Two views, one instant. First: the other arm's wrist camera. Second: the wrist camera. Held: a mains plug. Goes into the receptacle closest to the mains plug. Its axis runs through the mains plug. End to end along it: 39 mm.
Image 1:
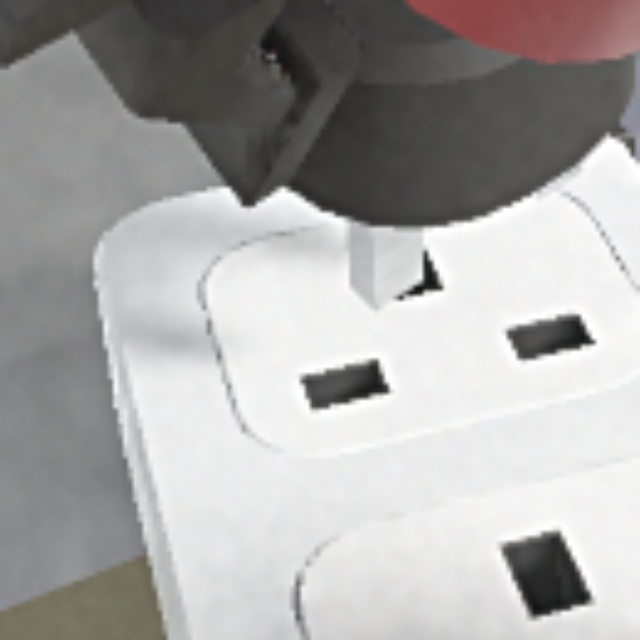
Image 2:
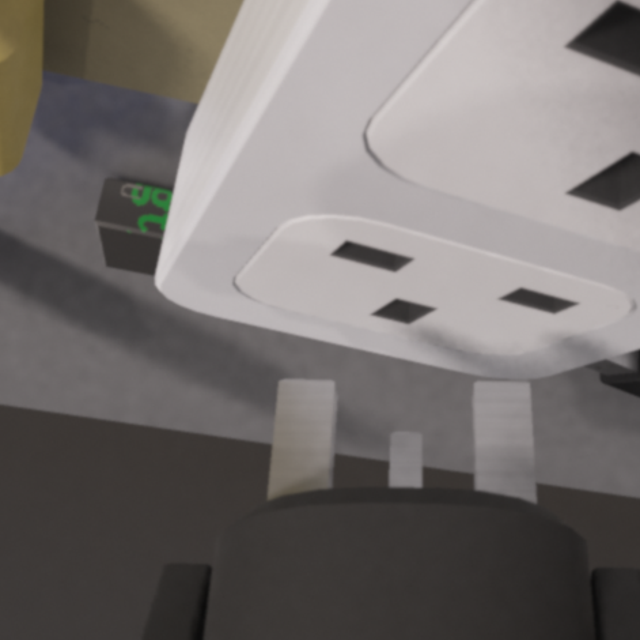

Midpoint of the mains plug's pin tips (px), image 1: (410, 179)
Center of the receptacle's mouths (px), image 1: (424, 308)
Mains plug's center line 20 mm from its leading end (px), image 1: (407, 41)
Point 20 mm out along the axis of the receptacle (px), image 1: (410, 149)
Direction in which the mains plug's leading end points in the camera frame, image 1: [-0.01, 0.78, 0.63]
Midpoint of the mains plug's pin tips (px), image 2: (406, 419)
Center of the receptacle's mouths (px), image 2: (425, 298)
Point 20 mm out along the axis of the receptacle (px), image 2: (405, 455)
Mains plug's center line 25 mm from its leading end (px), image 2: (401, 629)
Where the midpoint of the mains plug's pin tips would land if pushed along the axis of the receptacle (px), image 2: (421, 301)
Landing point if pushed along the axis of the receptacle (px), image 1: (420, 300)
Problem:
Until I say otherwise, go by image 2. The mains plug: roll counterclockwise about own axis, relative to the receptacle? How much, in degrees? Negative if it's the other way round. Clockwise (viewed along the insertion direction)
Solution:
25
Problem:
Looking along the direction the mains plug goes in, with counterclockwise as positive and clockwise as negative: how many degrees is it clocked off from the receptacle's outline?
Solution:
25°
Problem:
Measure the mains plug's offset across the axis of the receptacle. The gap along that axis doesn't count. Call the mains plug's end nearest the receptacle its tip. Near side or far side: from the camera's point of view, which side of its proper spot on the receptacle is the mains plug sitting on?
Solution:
Far side
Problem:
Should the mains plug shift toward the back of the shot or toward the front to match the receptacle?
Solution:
Toward the front
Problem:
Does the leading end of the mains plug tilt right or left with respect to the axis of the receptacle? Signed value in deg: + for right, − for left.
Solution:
-6
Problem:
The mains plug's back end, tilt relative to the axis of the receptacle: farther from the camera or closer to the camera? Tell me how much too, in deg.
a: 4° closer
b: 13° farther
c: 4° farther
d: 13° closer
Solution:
d
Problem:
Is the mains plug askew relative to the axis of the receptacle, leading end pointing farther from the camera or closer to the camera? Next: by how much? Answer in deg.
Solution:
Farther, 13°
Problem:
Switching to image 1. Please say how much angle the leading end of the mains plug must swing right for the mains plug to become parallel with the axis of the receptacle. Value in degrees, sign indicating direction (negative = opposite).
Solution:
3
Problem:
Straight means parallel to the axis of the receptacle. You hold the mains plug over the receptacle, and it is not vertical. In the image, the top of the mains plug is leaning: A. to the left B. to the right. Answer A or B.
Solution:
B
